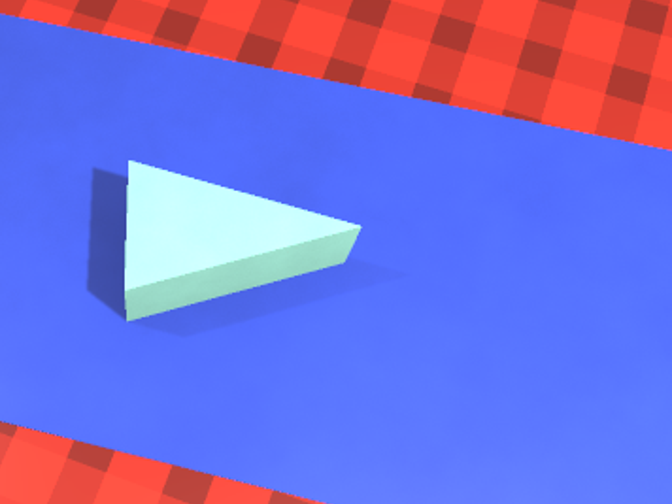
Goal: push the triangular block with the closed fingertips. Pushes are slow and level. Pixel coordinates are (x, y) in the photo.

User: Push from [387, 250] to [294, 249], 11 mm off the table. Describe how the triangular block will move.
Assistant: It slides along with almost no turn.
